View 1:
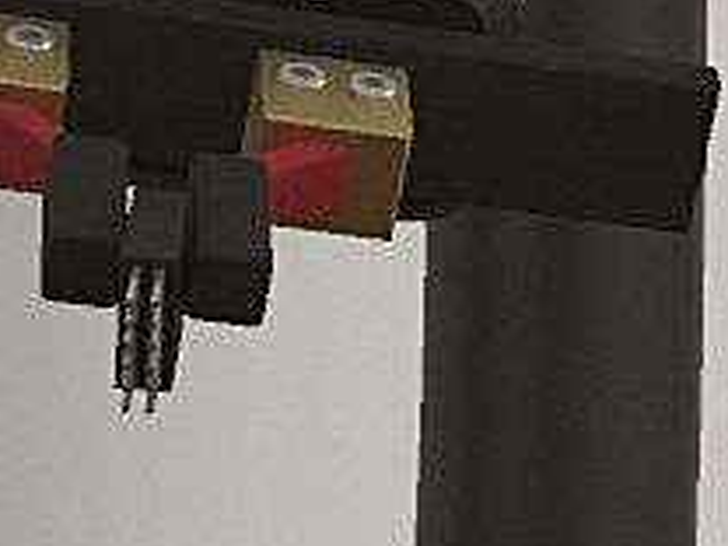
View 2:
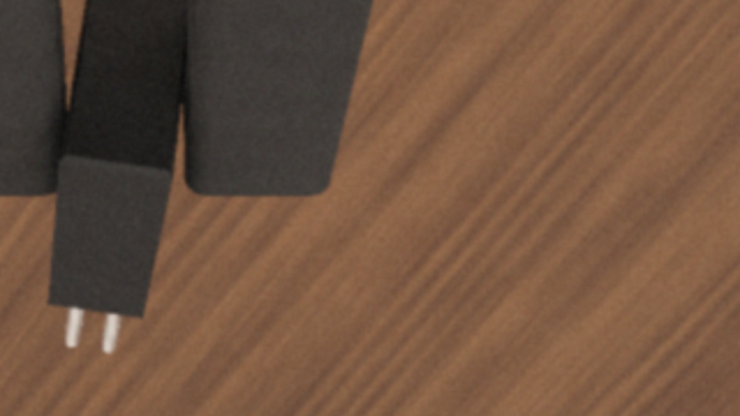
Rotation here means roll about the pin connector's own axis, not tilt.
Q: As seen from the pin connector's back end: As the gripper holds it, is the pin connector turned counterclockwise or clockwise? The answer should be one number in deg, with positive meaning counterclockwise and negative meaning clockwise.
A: -6
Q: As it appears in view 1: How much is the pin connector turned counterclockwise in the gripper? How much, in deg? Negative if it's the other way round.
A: +6
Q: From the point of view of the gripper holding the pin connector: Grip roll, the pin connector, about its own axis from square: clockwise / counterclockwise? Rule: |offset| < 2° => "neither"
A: Clockwise
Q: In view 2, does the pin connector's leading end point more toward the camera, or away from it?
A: Away
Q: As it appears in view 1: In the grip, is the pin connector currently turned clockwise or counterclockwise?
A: Counterclockwise
